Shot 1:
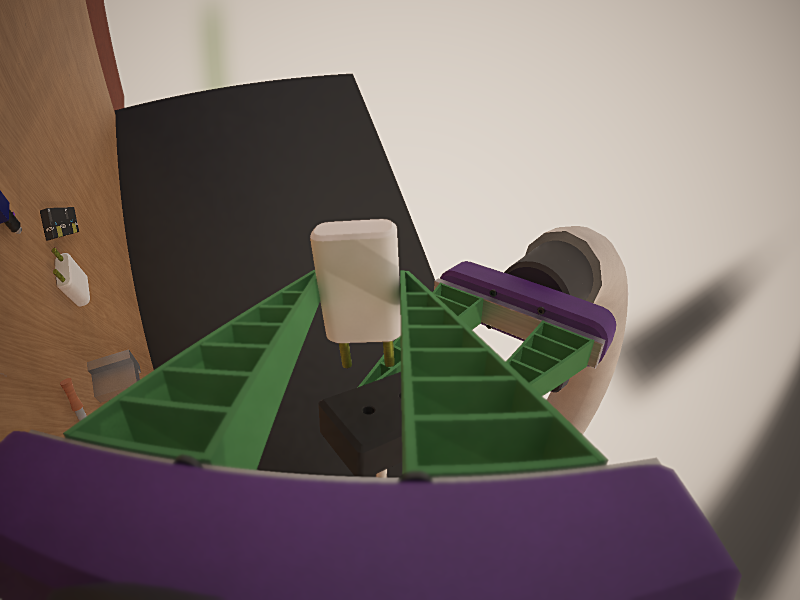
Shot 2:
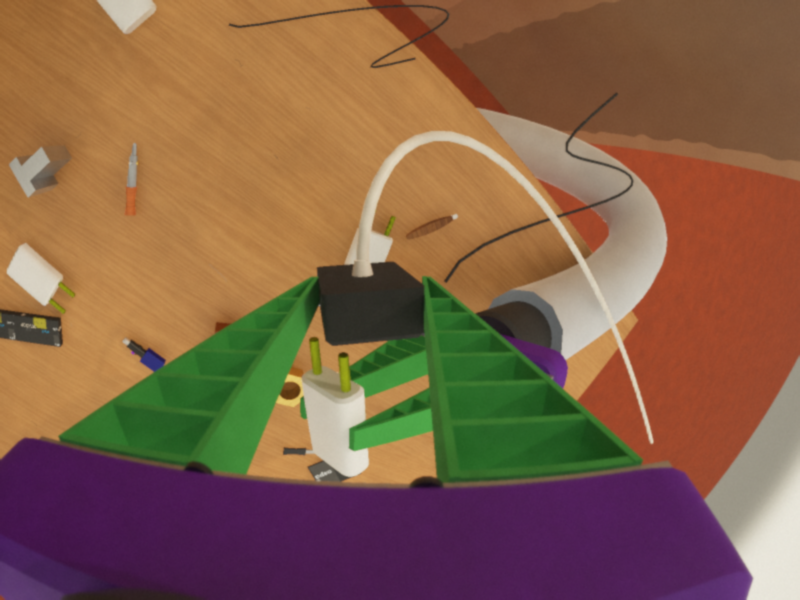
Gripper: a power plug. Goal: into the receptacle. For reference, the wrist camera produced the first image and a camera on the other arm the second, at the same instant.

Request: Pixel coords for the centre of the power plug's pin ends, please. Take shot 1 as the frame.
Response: [368, 365]

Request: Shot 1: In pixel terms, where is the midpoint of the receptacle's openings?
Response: [386, 402]

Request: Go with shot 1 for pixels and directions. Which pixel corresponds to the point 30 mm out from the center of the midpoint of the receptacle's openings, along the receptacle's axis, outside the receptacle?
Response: [391, 344]

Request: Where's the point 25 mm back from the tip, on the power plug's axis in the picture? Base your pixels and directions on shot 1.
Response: [362, 319]

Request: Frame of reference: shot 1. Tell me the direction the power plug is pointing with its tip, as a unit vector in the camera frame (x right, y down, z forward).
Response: [0.05, 0.84, 0.53]

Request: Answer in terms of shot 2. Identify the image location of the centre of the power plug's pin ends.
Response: [327, 346]

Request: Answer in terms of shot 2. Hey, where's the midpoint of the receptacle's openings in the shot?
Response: [364, 320]

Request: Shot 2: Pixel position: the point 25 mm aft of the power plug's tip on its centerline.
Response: [332, 394]

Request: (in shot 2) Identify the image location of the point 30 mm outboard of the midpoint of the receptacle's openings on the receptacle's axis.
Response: [368, 385]

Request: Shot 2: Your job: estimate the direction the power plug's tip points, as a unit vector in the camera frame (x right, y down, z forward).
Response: [0.00, -0.91, -0.41]

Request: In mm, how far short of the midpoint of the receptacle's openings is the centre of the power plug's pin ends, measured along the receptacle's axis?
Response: 9.7 mm

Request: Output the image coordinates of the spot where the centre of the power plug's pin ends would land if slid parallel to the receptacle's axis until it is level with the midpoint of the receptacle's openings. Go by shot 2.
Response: [325, 323]

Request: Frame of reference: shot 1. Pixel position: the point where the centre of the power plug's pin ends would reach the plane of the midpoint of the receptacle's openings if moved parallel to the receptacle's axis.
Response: [367, 382]

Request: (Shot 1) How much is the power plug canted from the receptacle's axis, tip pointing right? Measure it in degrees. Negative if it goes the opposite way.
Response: 6.9

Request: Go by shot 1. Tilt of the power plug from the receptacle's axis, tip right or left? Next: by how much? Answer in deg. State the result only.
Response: right, 6.9°

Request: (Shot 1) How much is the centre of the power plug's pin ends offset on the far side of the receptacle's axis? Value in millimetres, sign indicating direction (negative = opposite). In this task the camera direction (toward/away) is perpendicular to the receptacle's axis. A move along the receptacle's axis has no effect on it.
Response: 13.3

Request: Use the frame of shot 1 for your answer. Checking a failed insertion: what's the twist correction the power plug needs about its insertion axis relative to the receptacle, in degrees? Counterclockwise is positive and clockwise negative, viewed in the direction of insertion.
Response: 35.9°

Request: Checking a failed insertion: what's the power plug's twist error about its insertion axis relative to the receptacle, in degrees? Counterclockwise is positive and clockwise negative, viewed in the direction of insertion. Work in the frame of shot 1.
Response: -35.9°

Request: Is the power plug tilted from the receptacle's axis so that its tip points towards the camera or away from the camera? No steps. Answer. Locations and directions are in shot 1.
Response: away

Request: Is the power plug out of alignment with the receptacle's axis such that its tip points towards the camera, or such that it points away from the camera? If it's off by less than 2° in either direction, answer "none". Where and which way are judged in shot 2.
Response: towards
